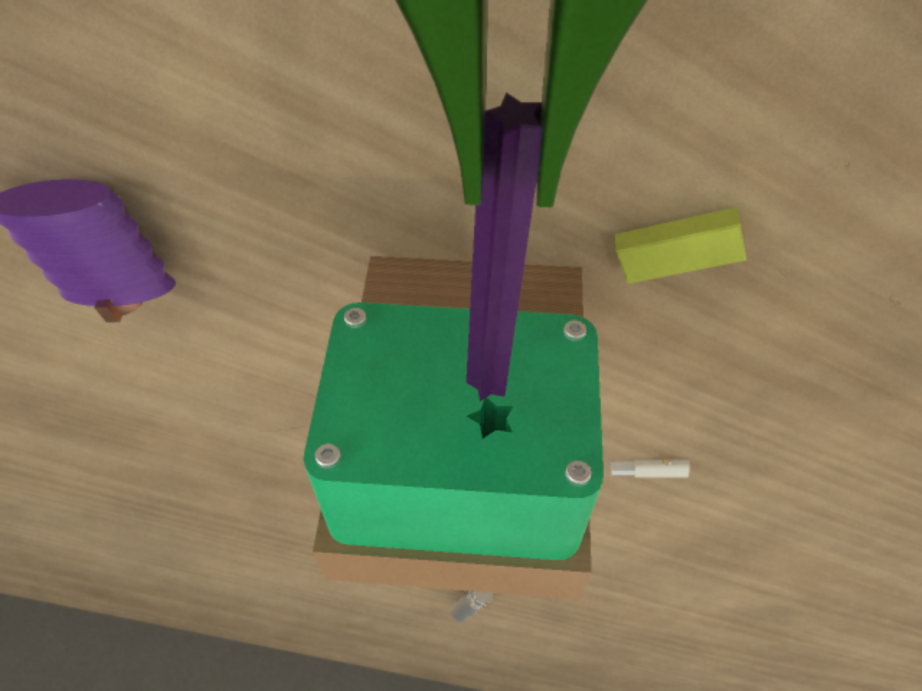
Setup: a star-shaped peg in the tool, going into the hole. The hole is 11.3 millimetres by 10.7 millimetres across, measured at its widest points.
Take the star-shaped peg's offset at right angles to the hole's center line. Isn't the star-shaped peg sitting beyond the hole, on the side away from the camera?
Yes
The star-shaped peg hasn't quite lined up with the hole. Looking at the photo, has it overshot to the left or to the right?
It has overshot to the left.
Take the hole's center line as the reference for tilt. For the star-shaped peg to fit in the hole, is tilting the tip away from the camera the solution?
No
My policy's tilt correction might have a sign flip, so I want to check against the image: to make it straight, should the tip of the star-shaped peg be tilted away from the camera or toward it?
The tip should be tilted toward the camera.
